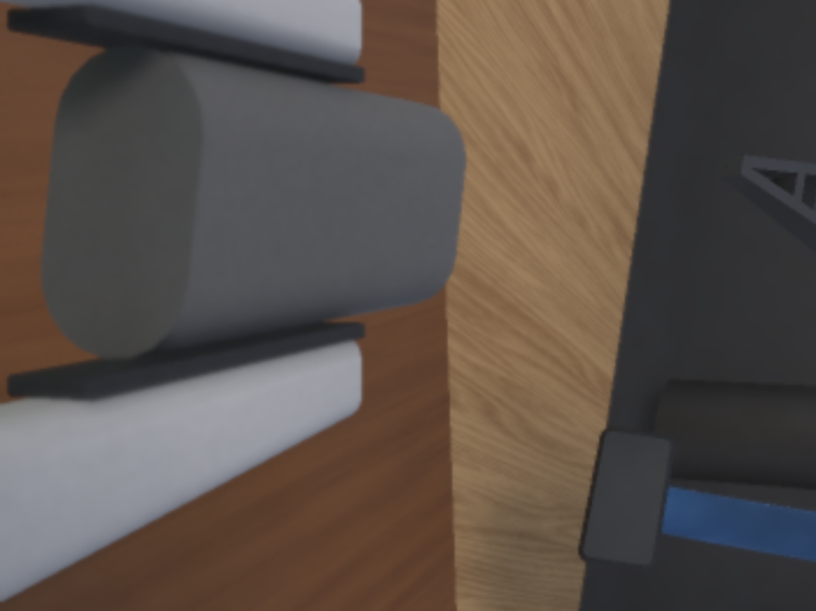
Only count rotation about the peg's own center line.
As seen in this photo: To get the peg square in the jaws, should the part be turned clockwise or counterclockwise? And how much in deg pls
6 degrees counterclockwise
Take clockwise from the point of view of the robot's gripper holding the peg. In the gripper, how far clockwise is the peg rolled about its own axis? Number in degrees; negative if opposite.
6
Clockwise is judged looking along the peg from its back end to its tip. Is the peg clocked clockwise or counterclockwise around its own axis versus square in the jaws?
clockwise
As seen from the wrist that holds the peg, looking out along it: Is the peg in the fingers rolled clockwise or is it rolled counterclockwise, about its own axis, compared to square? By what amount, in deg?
6 degrees clockwise
